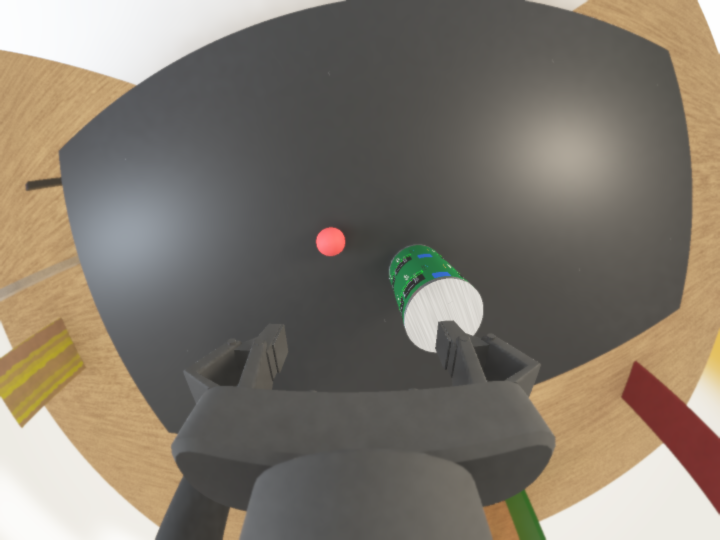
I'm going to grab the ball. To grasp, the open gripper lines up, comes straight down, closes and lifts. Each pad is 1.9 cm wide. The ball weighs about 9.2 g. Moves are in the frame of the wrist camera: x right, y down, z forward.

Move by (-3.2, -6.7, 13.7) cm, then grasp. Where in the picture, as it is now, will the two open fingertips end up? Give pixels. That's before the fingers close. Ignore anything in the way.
(289, 244) and (371, 242)

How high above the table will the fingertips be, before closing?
2.6 cm

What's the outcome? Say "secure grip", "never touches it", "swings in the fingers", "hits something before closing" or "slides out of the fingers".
slides out of the fingers
